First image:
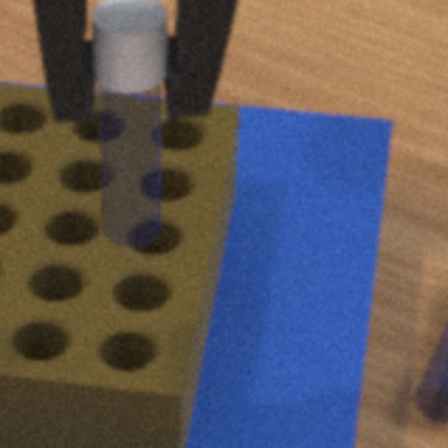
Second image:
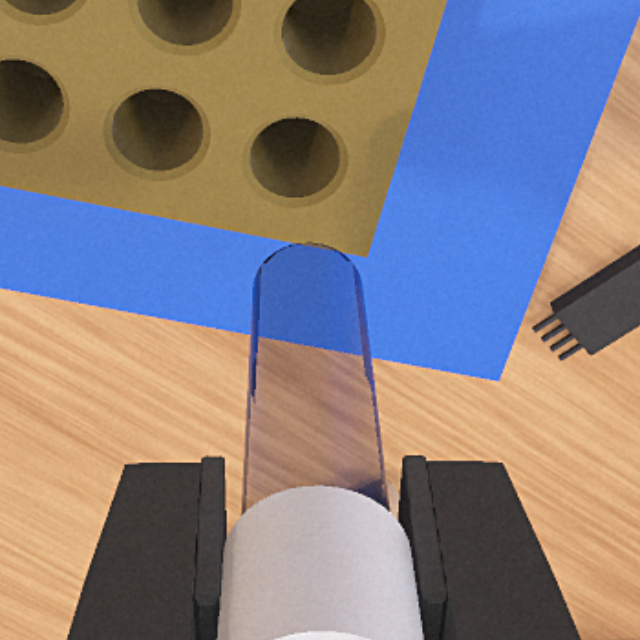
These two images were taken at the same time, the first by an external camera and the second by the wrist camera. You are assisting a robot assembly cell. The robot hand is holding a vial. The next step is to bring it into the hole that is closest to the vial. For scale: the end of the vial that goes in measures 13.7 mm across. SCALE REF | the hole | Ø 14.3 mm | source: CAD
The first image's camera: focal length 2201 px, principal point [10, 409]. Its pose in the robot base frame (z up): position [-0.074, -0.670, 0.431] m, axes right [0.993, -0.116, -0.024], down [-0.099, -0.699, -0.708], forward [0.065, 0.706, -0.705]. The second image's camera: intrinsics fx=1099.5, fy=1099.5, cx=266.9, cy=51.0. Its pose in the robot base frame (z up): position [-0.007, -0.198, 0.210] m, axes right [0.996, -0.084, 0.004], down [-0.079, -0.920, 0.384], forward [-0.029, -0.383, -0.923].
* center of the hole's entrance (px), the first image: [127, 348]
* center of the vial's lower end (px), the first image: [131, 231]
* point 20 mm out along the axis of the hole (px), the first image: [128, 287]
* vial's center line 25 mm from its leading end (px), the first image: [130, 143]
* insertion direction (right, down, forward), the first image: [0.02, 0.71, 0.71]
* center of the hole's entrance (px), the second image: [295, 161]
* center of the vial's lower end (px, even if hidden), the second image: [307, 286]
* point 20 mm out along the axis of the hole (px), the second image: [299, 230]
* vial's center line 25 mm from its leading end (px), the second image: [312, 416]
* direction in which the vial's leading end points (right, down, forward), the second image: [0.02, -0.34, 0.94]
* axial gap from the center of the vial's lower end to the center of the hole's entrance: 36.1 mm
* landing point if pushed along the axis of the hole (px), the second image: [298, 151]
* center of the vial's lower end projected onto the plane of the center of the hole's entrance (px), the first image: [129, 343]

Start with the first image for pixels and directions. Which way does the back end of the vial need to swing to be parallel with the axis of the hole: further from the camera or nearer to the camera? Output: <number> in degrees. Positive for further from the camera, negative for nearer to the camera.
-3

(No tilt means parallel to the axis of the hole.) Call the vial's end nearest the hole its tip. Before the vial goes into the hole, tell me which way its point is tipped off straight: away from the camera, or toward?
Toward

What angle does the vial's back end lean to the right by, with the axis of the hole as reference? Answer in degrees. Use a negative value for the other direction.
-1

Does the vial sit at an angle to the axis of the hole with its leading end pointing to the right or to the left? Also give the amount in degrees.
right, 1°

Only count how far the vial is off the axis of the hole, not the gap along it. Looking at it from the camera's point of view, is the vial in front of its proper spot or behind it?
behind

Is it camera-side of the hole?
No.
